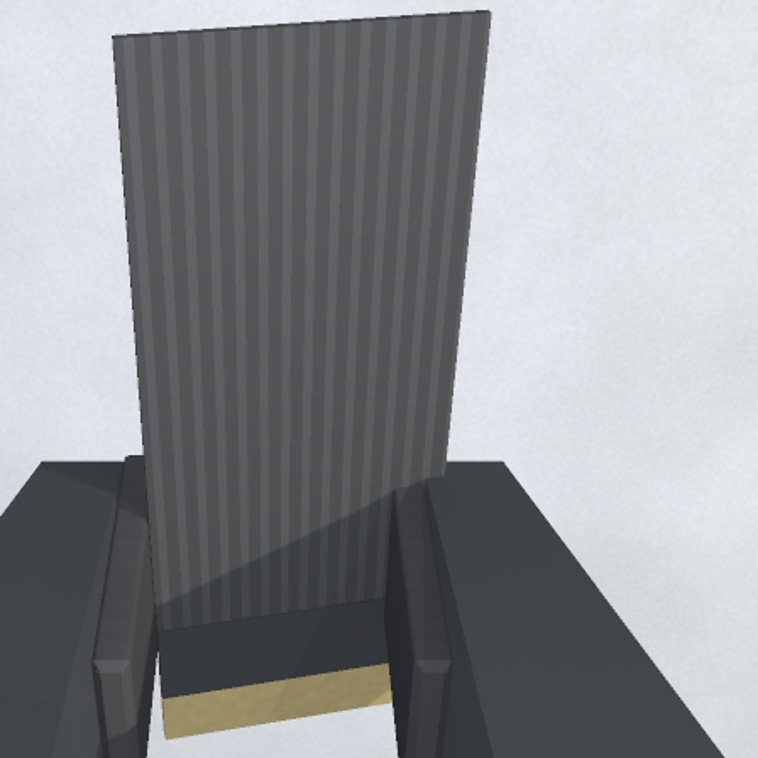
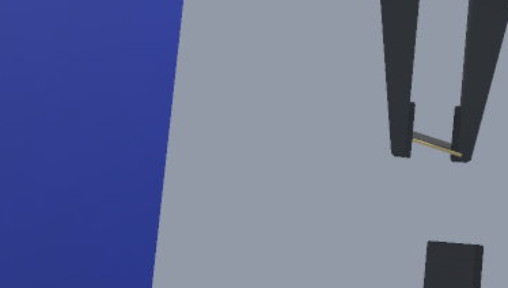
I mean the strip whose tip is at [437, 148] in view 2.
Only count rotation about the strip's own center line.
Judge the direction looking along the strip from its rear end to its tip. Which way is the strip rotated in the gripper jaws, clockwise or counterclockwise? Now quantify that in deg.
Counterclockwise, 13°
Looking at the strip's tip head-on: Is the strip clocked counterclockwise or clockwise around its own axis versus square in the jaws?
Clockwise
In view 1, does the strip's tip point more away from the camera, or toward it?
Away
